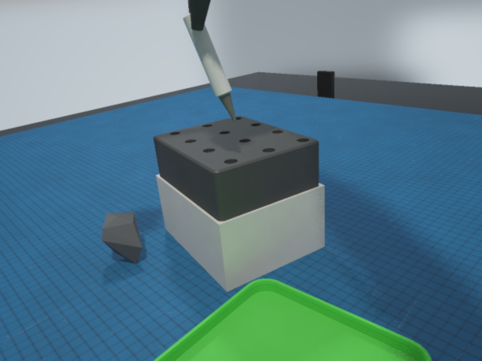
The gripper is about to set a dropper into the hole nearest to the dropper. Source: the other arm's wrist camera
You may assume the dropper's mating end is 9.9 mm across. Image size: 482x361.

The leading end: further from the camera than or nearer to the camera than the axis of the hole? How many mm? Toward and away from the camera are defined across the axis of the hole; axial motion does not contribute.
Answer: Unclear from this view: probably between 5.0 mm nearer and 5.0 mm further. I'd look again from closer, or from another side.

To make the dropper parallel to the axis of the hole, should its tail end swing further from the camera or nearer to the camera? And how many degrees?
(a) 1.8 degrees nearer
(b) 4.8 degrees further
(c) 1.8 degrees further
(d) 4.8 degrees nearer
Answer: d

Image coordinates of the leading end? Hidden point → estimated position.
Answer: [235, 121]

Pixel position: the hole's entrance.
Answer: [230, 161]

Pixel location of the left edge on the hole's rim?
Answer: [224, 161]

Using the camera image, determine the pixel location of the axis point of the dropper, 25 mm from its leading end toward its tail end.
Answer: [222, 91]

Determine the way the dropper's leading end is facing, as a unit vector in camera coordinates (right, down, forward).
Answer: [0.38, 0.88, 0.30]

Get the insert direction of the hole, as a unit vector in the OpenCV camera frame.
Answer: [0.08, 0.92, 0.39]

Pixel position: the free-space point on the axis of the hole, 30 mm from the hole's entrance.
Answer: [227, 125]

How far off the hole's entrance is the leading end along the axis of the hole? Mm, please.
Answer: 31.5 mm

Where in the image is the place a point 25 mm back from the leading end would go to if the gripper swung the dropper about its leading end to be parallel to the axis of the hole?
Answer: [232, 89]

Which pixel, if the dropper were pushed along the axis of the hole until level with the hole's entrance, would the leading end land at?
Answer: [238, 159]

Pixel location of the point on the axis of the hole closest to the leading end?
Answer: [227, 123]
